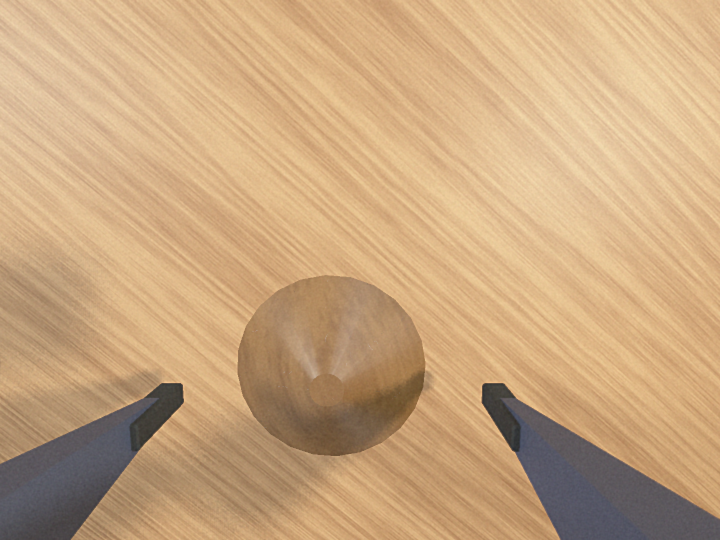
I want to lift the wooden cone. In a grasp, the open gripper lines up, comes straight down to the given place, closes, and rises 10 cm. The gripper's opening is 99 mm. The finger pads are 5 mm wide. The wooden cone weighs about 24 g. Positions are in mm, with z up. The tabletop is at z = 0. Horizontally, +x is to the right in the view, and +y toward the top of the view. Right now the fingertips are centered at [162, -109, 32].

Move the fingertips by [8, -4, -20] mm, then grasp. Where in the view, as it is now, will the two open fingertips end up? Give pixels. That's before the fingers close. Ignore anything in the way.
[226, 380] and [486, 380]

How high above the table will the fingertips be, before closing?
13 mm

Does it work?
No

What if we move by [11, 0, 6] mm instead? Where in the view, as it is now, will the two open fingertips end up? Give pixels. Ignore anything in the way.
[209, 401] and [520, 401]
